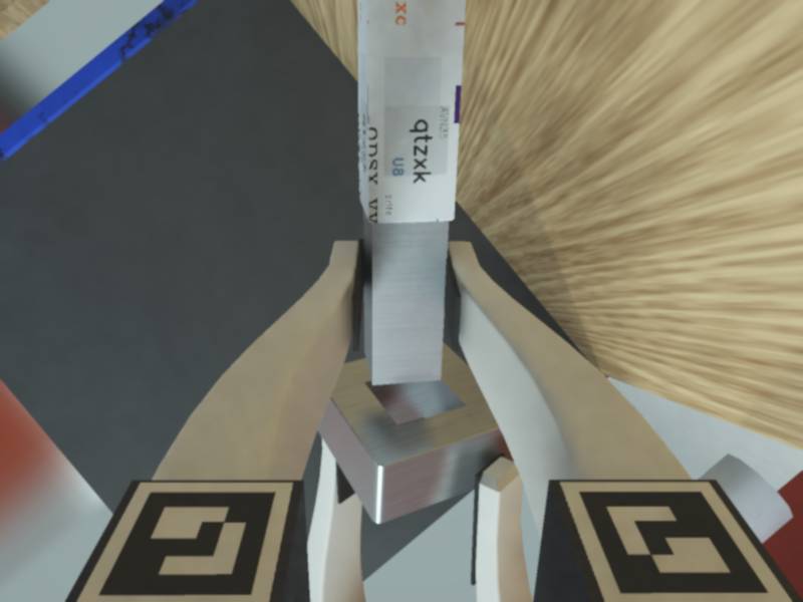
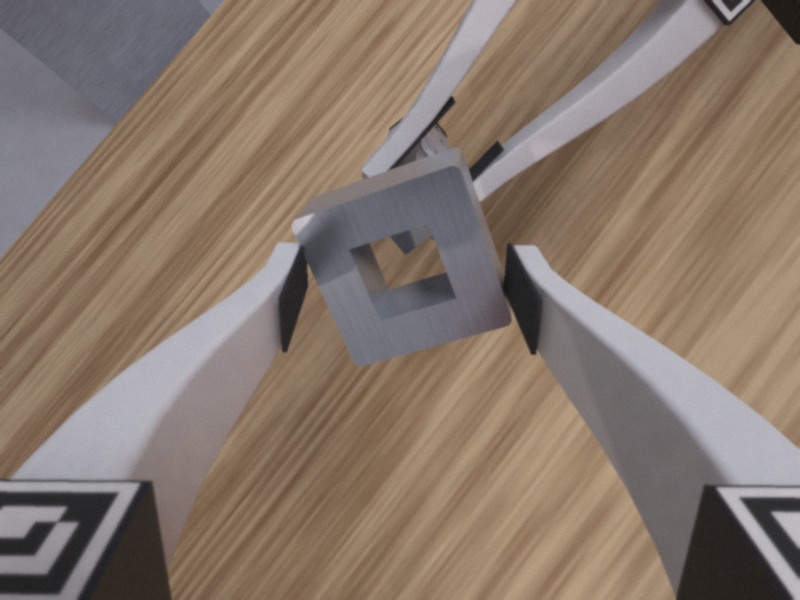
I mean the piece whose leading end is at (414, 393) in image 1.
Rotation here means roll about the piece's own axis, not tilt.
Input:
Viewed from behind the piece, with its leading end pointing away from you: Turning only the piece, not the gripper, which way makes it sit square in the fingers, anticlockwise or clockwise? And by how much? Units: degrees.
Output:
21.9 degrees clockwise
